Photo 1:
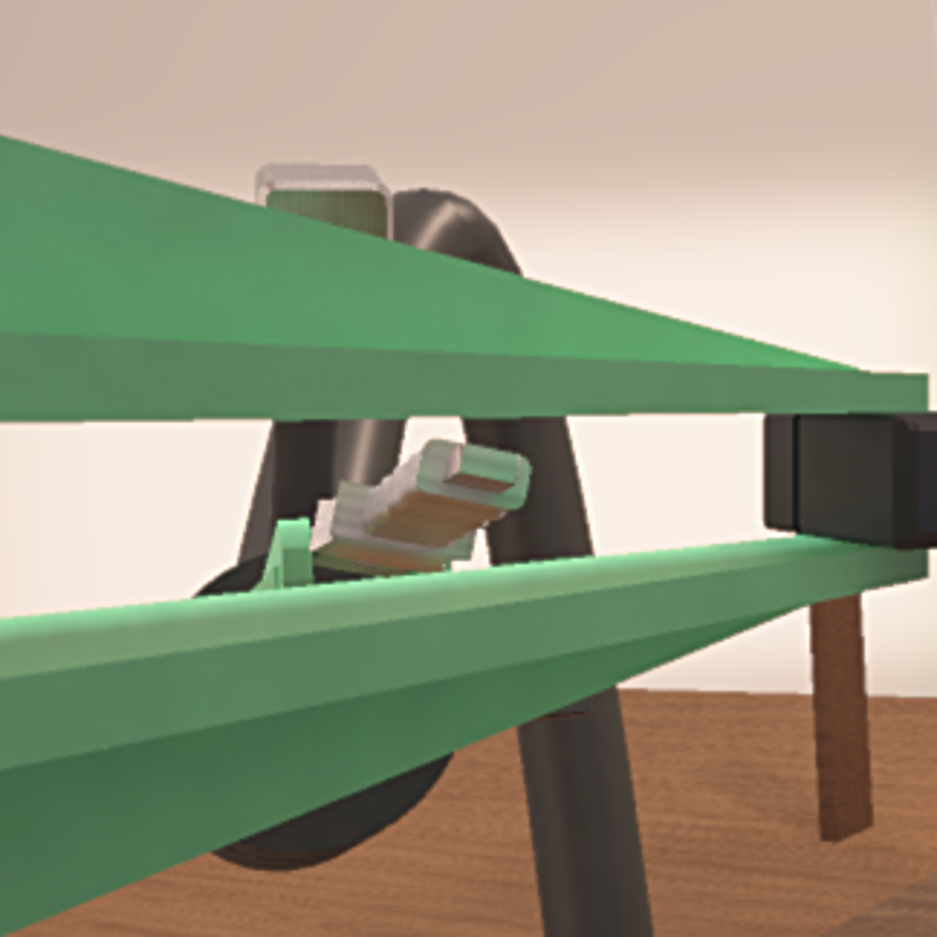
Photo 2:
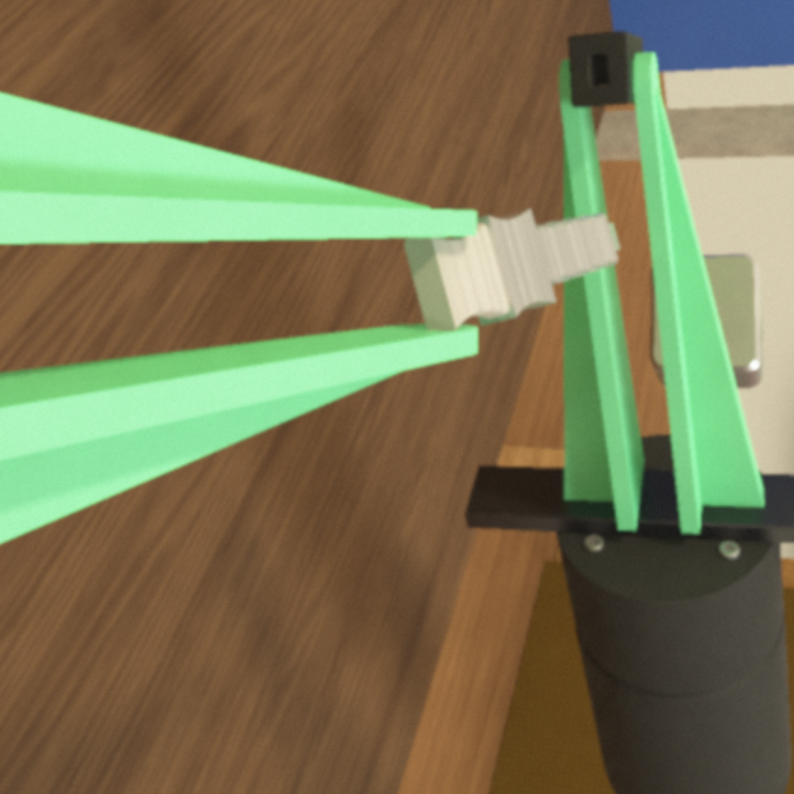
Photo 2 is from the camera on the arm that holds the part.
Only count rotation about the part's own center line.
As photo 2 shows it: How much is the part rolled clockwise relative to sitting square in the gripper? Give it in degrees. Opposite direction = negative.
-14
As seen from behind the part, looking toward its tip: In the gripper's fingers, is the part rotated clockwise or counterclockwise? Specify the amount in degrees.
14° counterclockwise
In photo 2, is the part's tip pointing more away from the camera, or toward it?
away
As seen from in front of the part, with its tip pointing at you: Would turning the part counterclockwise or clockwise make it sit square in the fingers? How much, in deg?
14° counterclockwise
